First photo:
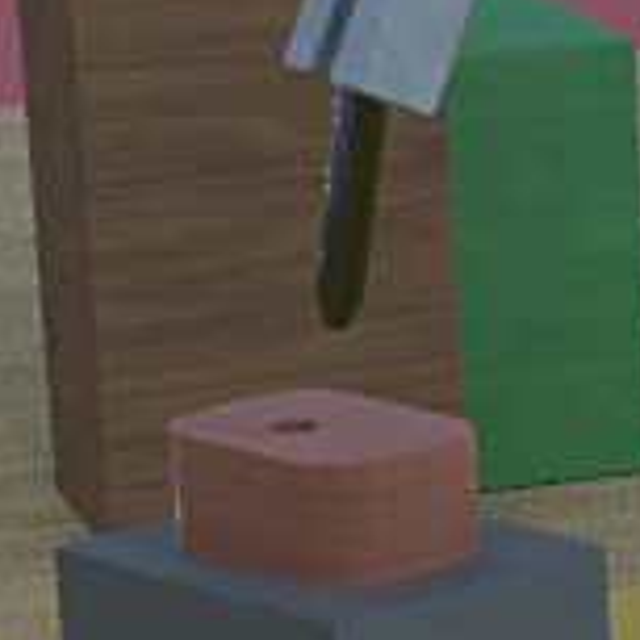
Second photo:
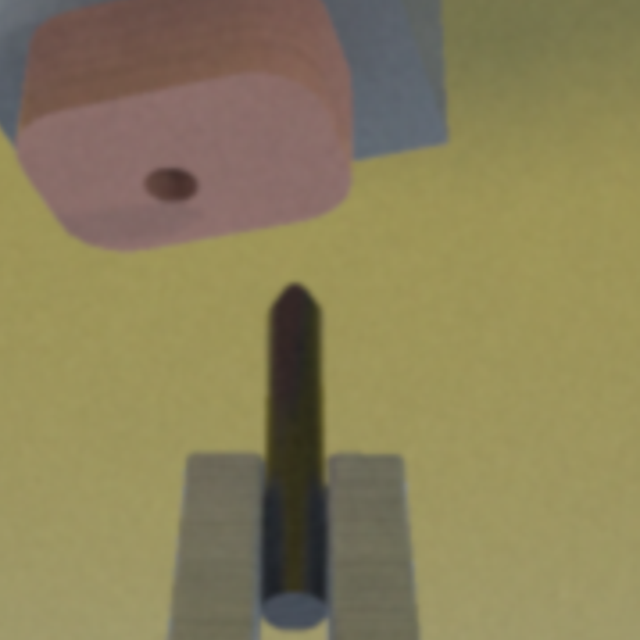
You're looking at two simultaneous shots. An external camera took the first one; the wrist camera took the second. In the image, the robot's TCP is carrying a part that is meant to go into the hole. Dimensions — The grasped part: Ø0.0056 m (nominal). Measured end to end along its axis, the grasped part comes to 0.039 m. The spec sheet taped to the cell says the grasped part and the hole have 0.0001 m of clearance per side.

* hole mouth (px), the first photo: (293, 426)
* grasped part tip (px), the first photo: (335, 328)
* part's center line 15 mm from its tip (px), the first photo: (352, 190)
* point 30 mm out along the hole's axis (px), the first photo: (276, 159)
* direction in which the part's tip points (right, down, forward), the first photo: [-0.15, 0.96, 0.22]
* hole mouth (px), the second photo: (171, 185)
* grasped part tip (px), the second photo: (295, 291)
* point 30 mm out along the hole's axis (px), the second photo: (155, 431)
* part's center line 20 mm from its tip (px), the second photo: (294, 441)
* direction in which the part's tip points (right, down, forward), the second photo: [0.02, -0.75, 0.67]
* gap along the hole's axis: 13.8 mm
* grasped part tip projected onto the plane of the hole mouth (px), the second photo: (296, 184)
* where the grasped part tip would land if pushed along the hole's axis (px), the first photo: (343, 451)
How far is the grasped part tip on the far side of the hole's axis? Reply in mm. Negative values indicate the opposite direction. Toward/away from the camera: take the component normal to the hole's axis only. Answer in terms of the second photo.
-1.0
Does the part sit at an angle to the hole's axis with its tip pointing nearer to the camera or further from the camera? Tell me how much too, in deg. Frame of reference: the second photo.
11° further
